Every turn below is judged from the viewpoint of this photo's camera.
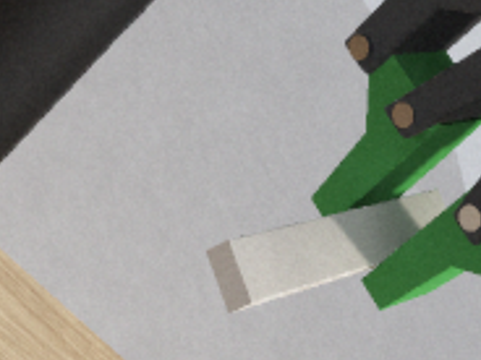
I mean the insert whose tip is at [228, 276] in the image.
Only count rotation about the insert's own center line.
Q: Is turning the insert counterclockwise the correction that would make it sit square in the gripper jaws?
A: yes
